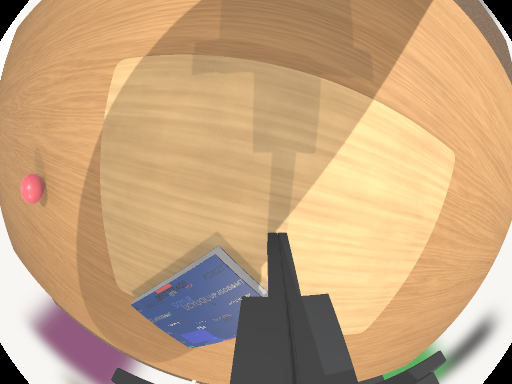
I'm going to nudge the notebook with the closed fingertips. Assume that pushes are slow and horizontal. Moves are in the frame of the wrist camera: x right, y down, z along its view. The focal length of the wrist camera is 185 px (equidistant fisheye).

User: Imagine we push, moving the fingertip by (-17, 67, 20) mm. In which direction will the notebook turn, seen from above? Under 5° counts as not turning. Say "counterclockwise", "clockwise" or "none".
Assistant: clockwise
